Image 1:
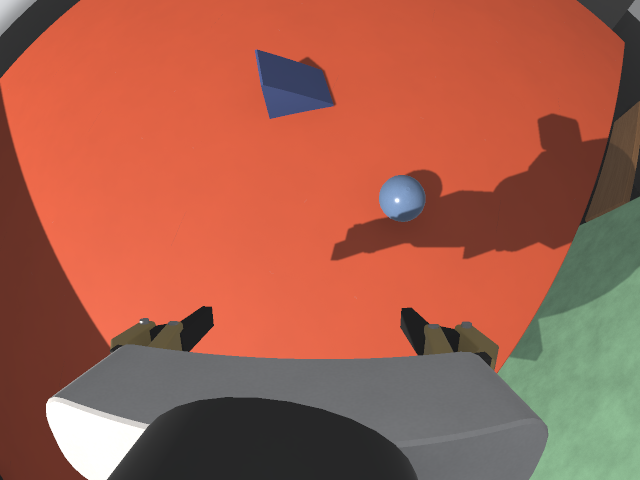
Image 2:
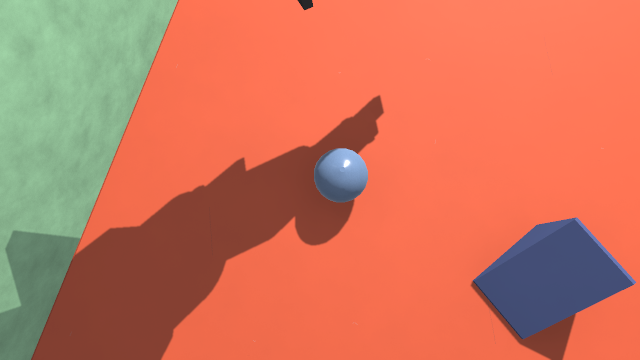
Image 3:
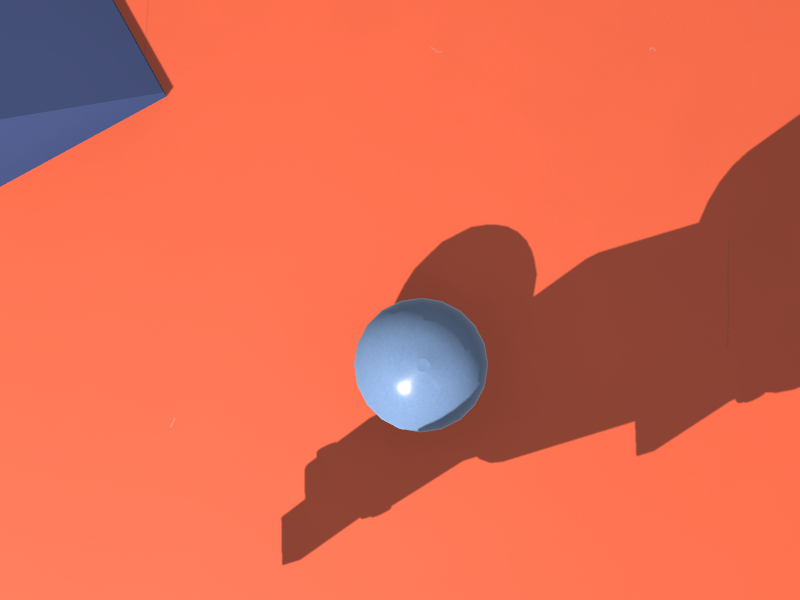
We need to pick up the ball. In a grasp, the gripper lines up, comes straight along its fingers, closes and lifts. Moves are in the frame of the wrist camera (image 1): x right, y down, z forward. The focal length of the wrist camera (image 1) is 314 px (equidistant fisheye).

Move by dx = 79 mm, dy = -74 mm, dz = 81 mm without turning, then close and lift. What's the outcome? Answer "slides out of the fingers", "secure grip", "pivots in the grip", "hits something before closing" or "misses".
secure grip
